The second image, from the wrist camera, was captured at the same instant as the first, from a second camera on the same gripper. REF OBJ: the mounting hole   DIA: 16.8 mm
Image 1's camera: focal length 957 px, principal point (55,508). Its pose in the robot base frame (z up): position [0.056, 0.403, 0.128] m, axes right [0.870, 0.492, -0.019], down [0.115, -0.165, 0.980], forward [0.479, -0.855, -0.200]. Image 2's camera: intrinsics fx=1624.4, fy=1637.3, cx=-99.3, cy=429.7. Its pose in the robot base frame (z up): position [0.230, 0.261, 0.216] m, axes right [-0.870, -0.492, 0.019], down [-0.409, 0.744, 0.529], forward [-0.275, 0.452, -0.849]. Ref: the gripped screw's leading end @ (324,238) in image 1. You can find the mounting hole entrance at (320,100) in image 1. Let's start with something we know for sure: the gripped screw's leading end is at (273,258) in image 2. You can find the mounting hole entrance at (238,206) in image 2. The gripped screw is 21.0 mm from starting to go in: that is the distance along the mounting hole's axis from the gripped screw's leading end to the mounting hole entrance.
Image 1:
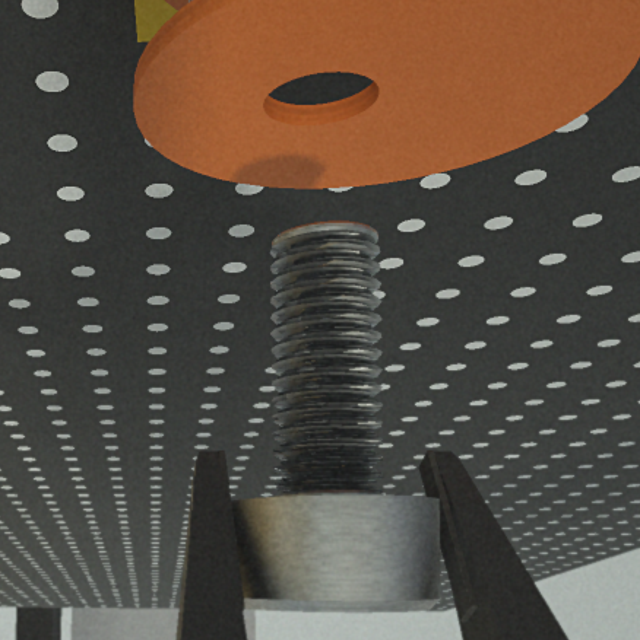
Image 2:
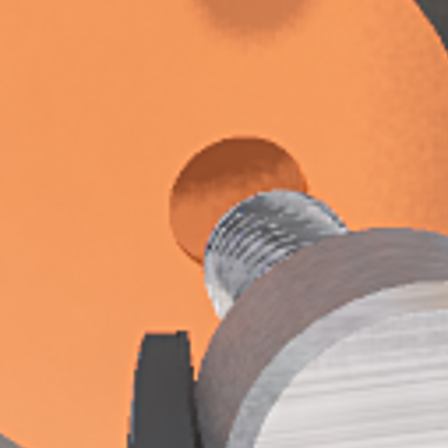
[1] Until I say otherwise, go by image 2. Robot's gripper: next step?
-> It's lined up and straight, so slide it straight in.
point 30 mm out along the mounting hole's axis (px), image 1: (323,296)
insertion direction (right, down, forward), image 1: [0.00, -1.00, 0.05]
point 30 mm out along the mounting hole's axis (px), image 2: (294,286)
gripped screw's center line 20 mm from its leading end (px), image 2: (317,321)
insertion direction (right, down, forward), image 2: [0.00, -0.40, 0.92]
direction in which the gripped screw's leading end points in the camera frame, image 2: [0.00, -0.40, 0.92]
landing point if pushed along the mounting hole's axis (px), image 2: (236,204)
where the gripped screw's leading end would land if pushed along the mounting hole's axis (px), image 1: (321,100)
